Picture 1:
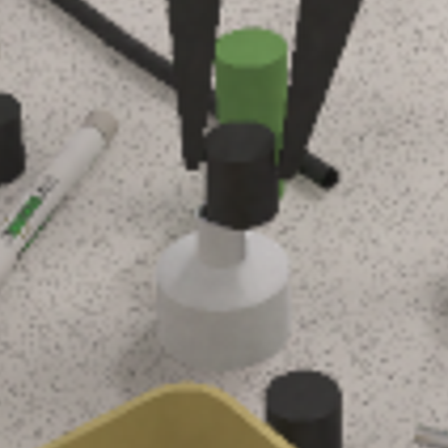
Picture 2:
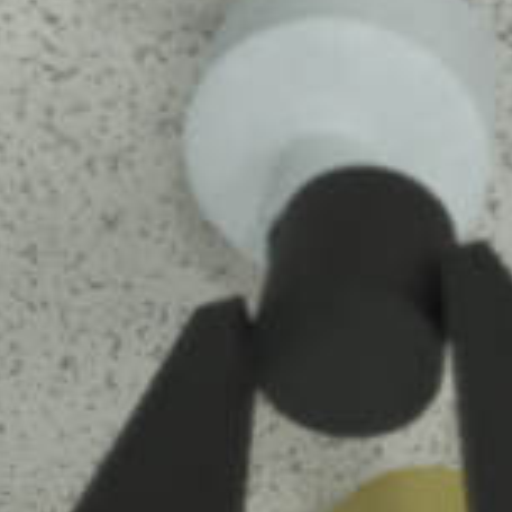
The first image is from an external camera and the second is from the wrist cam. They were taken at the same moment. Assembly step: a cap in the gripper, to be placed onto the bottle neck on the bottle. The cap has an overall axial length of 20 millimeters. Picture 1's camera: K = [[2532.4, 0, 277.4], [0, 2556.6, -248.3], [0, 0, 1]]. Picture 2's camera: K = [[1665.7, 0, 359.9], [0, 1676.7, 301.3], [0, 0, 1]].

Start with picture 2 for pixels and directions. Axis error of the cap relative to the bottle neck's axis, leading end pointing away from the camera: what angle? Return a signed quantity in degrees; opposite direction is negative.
0

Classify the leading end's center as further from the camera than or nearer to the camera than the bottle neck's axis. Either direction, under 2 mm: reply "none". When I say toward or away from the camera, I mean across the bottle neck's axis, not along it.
Nearer

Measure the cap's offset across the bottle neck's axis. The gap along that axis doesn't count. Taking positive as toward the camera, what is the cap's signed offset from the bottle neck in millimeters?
+2.4 mm

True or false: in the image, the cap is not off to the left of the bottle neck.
True

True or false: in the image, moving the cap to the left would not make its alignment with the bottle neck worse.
True

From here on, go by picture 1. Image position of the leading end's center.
[242, 209]

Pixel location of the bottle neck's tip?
[220, 210]

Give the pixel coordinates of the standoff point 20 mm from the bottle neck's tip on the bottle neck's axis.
[217, 141]

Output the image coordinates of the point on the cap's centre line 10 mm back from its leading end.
[241, 174]

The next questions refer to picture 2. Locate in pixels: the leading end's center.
[367, 241]

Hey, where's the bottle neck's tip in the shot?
[314, 249]

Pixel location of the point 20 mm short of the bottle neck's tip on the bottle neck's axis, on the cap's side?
[286, 372]

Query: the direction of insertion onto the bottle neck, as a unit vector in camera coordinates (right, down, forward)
[0.11, -0.58, 0.81]

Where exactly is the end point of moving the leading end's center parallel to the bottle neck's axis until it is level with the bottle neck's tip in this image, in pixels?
[368, 240]

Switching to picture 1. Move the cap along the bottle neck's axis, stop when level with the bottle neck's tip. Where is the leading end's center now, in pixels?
[242, 209]
